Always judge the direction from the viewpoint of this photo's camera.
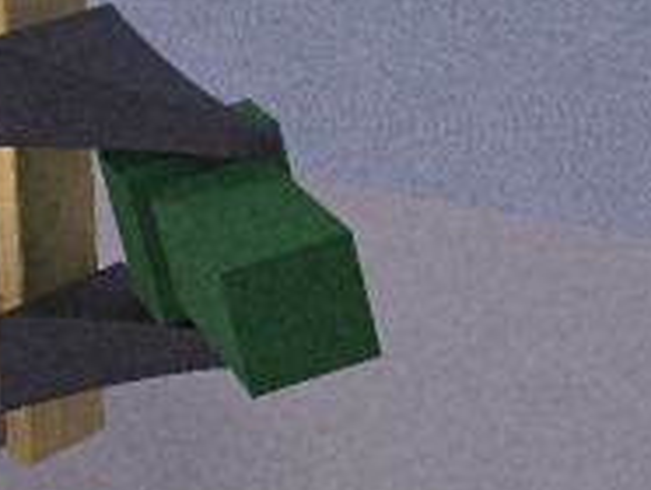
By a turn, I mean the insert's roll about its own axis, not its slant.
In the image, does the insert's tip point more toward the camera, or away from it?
Toward

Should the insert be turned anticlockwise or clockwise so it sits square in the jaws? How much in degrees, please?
13° clockwise

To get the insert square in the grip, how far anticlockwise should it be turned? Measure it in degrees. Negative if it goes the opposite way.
-13
